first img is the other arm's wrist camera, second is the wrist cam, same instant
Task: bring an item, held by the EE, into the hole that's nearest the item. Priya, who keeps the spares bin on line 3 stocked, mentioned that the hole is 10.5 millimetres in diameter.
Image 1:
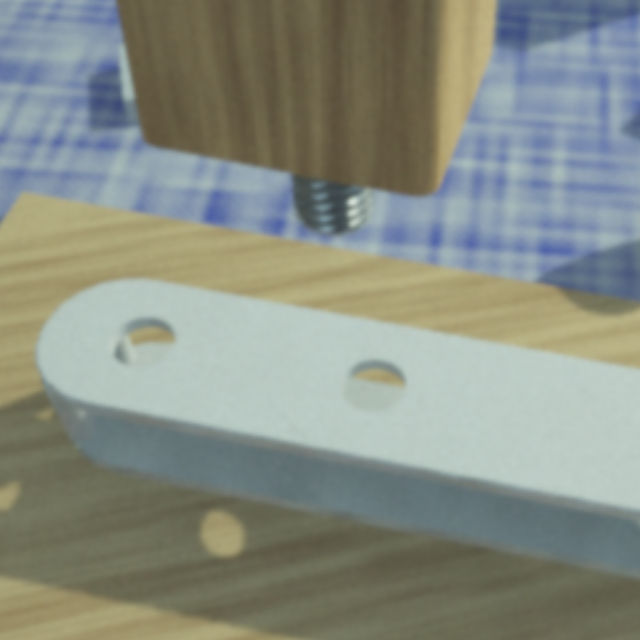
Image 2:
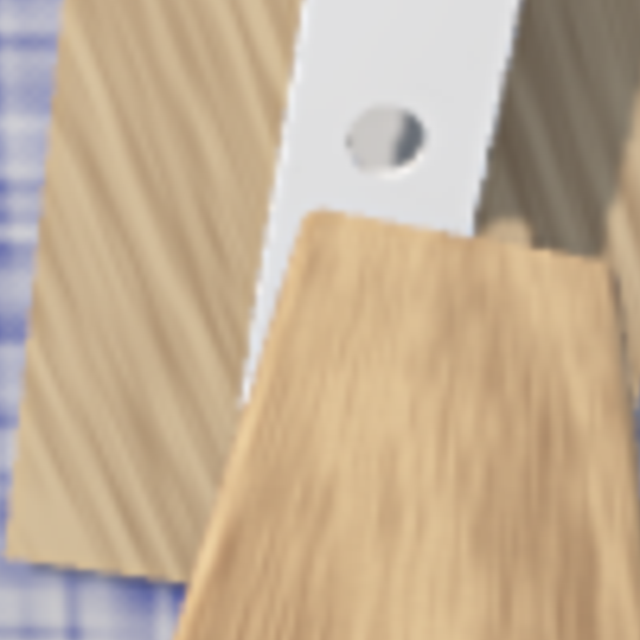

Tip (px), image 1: (334, 212)
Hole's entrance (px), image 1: (373, 385)
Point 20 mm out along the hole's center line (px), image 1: (366, 300)
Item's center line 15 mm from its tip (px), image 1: (329, 107)
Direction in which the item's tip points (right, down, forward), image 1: [-0.08, 0.65, 0.76]
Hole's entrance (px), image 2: (386, 141)
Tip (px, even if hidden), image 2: (441, 304)
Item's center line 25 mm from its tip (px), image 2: (429, 415)
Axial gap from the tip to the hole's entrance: 42.2 mm
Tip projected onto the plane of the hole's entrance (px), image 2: (428, 156)
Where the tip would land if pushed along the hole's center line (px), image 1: (356, 412)
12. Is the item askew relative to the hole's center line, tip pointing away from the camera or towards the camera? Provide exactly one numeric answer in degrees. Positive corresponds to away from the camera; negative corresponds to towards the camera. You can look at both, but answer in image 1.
-4.4
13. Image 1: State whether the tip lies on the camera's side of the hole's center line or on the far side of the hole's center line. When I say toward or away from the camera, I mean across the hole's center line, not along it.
Camera's side
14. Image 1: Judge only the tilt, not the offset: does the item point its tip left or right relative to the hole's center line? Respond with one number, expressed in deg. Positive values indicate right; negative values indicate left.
-3.1
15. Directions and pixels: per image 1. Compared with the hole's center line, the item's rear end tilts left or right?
Right
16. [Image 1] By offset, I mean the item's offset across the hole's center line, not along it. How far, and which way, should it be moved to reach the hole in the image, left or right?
3.1 mm right
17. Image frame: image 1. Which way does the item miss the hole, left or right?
left
